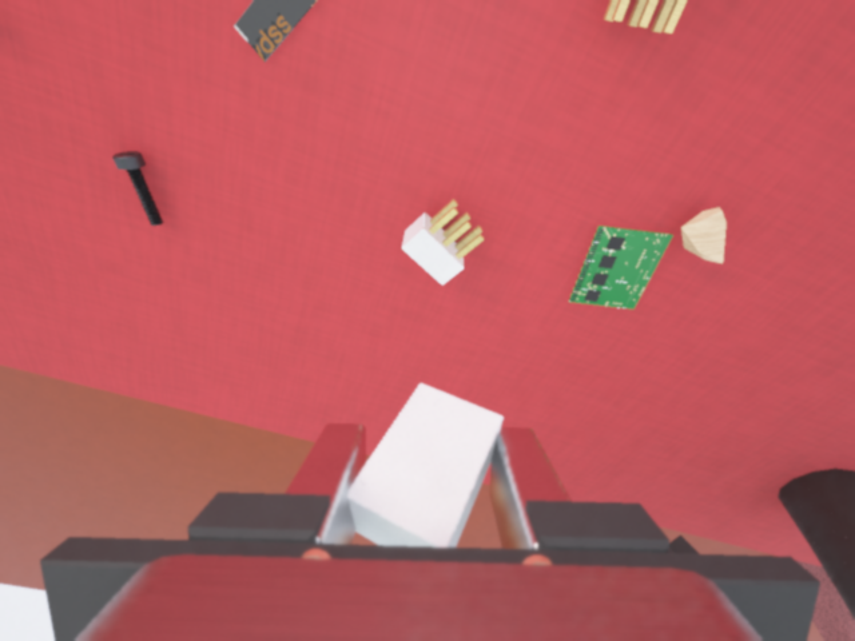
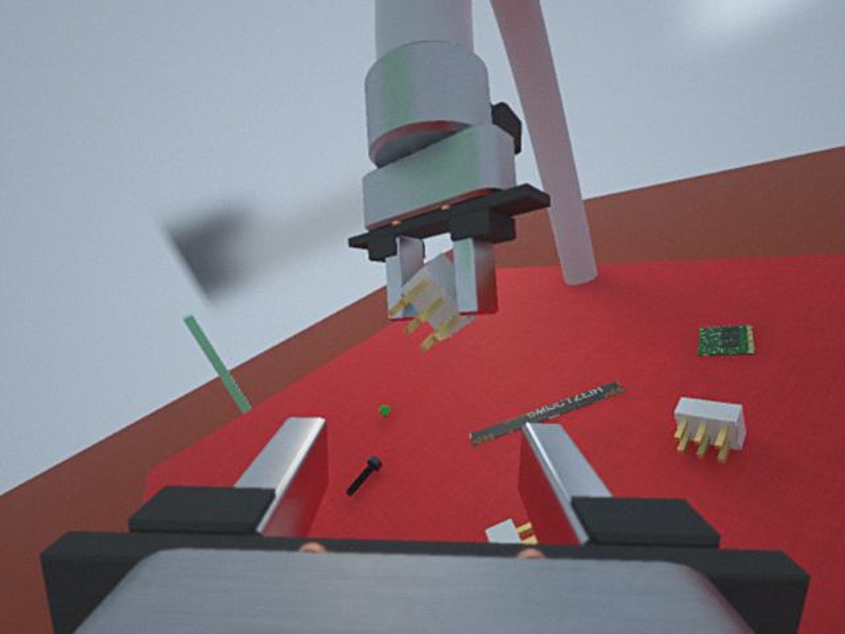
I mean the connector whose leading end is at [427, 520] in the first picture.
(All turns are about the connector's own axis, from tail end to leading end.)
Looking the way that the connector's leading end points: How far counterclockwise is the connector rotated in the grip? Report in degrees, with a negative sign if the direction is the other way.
-25

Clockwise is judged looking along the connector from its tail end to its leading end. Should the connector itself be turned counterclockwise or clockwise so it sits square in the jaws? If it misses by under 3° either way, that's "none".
Counterclockwise

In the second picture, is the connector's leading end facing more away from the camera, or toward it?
Toward

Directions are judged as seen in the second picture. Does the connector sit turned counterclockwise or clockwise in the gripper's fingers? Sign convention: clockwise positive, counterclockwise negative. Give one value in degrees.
-25
